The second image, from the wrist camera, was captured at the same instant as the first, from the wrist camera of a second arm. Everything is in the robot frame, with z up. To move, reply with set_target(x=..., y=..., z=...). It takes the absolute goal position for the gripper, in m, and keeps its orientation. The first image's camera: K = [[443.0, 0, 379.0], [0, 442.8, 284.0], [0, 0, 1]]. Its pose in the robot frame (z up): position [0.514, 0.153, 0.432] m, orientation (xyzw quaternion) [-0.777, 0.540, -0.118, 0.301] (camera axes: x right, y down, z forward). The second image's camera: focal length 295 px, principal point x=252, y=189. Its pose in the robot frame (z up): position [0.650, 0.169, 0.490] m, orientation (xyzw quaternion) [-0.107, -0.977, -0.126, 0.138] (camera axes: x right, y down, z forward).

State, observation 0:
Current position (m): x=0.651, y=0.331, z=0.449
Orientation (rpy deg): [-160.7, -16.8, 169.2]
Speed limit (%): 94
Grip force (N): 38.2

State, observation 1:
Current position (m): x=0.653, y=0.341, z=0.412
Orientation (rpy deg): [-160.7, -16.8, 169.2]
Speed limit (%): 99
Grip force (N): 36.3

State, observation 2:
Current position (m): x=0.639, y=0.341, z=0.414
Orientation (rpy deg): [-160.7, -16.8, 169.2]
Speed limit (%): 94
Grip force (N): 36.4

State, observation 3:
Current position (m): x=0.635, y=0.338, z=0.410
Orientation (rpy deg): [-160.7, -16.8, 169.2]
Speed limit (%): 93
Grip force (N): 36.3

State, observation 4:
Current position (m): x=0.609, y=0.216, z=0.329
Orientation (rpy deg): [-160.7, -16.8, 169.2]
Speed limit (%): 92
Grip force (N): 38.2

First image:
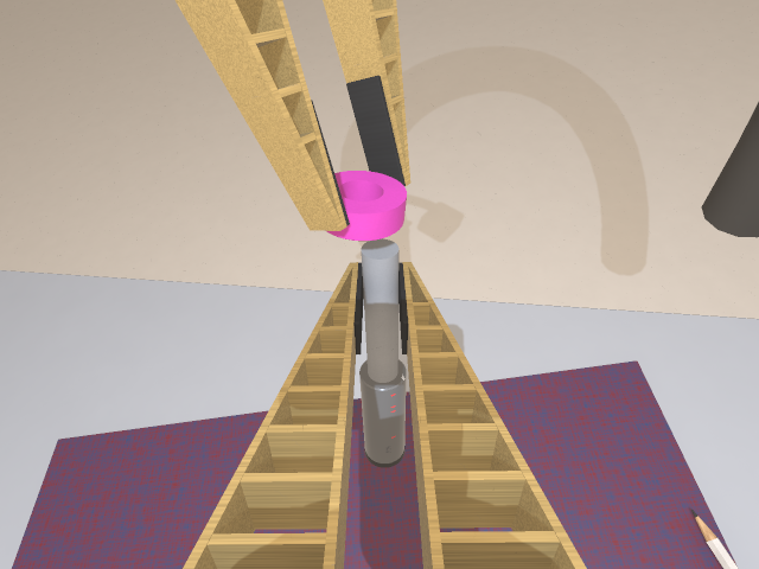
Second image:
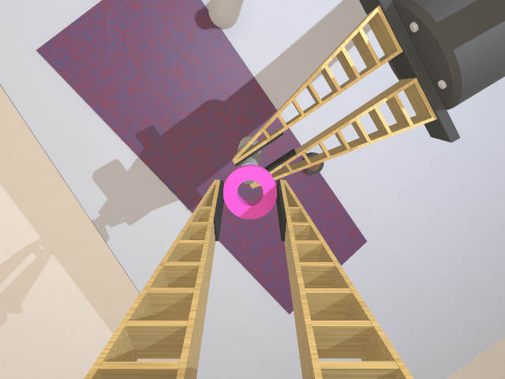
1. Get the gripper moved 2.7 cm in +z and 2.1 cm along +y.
set_target(x=0.609, y=0.237, z=0.356)
